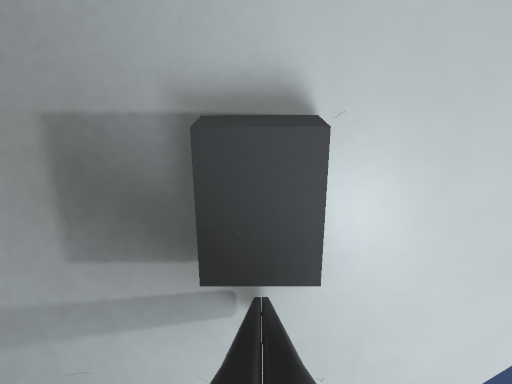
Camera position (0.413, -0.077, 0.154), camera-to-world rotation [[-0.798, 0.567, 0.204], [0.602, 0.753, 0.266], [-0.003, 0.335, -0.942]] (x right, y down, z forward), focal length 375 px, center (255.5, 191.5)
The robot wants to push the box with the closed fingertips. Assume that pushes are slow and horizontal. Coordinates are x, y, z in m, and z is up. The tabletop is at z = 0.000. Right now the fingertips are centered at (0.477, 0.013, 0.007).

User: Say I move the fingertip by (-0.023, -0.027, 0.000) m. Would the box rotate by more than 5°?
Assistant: No

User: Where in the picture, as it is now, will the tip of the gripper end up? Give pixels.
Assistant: (266, 240)

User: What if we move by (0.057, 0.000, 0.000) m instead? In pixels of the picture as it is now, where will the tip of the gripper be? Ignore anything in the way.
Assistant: (170, 365)

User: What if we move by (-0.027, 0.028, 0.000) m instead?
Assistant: (341, 319)
